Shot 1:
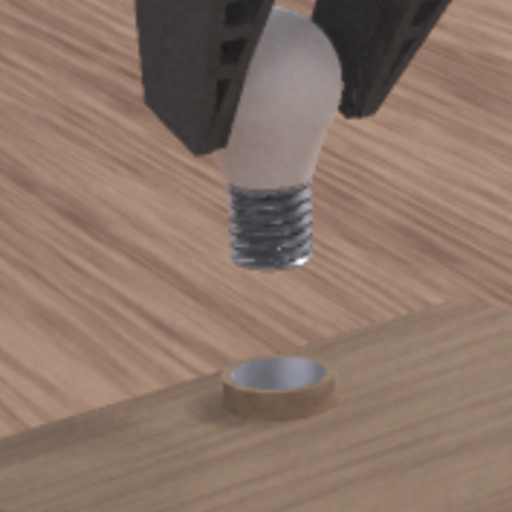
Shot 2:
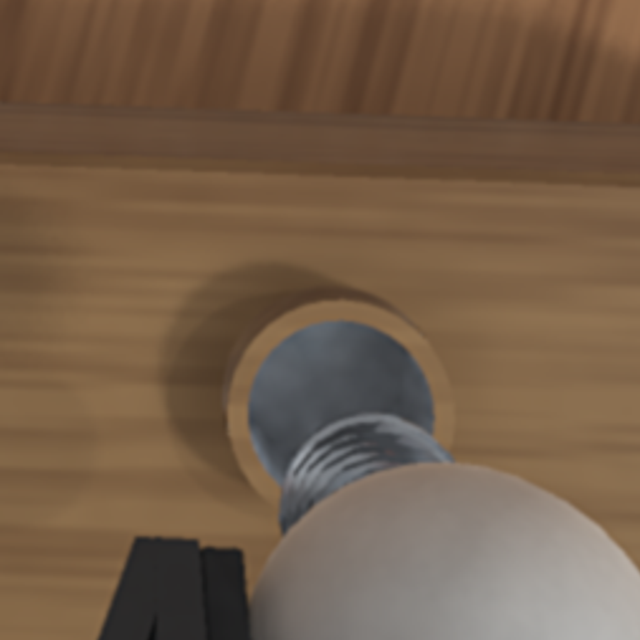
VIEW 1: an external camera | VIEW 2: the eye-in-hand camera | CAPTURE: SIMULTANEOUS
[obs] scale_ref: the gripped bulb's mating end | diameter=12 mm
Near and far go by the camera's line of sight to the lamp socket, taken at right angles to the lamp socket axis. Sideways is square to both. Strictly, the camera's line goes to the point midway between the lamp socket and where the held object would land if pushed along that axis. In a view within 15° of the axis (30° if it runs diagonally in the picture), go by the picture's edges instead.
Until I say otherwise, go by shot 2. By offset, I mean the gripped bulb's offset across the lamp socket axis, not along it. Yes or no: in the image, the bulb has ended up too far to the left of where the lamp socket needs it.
Yes
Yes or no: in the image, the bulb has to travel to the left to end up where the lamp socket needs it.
No
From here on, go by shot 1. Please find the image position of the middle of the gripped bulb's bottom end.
[271, 259]
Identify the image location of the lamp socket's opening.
[278, 373]
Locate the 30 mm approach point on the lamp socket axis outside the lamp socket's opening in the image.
[270, 169]
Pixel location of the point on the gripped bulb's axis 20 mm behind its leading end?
[266, 121]
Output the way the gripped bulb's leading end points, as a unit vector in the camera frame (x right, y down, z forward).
[0.00, 0.94, 0.33]
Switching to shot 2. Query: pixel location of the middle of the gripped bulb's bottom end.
[371, 505]
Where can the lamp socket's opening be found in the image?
[340, 415]
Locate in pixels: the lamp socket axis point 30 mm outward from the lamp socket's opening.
[422, 588]
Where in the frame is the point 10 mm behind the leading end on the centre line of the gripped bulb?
[400, 571]
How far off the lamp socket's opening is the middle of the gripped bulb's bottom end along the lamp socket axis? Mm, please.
17.2 mm
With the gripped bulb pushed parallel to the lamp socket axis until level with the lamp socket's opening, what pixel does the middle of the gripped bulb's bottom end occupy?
[332, 417]
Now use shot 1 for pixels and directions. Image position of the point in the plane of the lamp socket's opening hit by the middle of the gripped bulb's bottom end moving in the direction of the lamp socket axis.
[276, 374]
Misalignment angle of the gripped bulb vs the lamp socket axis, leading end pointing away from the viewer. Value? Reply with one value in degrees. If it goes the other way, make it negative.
0
